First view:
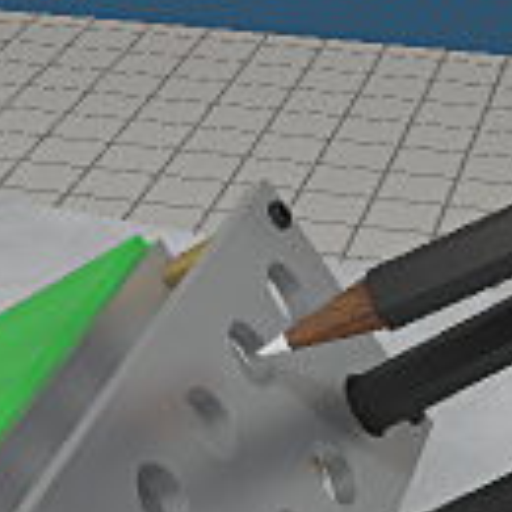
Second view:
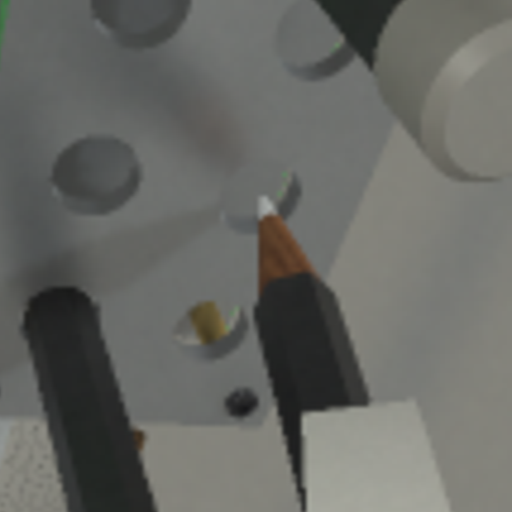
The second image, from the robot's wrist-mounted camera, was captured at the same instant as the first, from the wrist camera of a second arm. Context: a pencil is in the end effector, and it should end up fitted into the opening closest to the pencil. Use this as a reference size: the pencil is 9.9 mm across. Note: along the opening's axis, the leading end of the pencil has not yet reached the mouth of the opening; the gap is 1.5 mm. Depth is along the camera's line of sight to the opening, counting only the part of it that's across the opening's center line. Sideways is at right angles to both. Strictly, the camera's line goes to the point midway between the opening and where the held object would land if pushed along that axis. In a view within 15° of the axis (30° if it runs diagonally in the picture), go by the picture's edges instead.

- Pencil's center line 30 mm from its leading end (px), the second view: [310, 361]
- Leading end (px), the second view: [263, 199]
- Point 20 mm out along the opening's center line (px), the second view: [309, 289]
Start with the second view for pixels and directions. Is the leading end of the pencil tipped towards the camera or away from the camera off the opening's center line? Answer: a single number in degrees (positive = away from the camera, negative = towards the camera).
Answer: 0
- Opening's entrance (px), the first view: [252, 354]
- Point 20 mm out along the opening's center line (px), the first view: [361, 296]
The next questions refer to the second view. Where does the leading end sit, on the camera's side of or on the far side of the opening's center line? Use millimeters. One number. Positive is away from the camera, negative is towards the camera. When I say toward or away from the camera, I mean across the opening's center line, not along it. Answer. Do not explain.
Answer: -0.7
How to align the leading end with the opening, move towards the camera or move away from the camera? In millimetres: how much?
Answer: Away, 0.7 mm
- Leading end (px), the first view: [260, 354]
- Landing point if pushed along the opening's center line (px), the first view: [252, 358]
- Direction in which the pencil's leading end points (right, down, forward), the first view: [-0.86, 0.41, 0.31]
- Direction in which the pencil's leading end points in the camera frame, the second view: [-0.14, -0.75, 0.65]
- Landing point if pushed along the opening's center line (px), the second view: [259, 193]
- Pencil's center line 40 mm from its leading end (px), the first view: [501, 246]
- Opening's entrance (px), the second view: [260, 198]
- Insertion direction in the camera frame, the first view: [-0.78, 0.46, 0.42]
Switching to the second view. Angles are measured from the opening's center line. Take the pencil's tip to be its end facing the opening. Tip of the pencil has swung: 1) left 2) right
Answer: 2
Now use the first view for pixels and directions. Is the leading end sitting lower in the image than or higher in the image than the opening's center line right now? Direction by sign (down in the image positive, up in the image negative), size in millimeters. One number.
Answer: 0.5
